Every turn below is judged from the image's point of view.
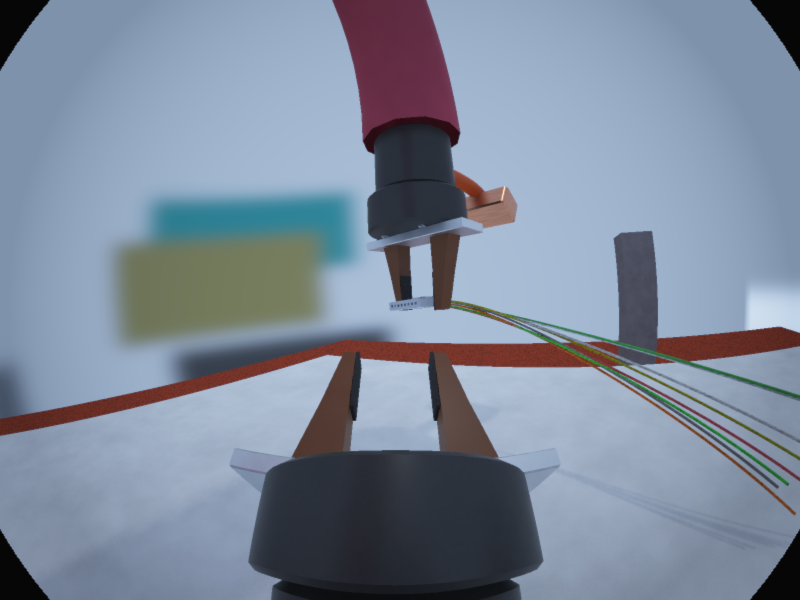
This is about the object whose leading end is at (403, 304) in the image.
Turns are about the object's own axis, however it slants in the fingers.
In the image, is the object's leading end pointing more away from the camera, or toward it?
Toward
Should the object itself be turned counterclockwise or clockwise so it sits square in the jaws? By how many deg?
4.2° clockwise
